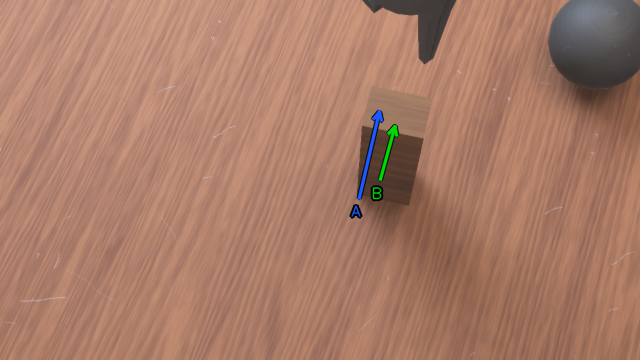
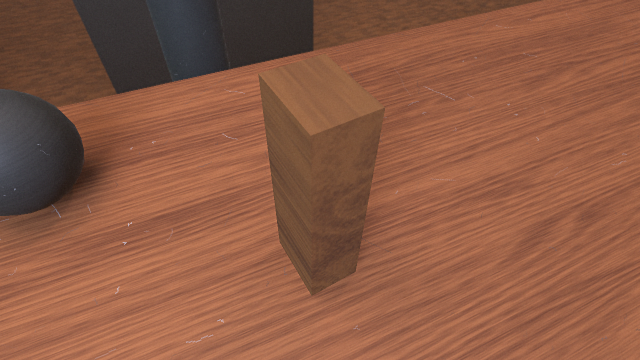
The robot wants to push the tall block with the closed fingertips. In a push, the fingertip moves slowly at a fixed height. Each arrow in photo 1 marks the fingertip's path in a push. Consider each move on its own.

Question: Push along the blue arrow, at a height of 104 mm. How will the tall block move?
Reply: It starts to tip over.

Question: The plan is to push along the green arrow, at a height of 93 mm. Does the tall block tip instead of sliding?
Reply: Yes
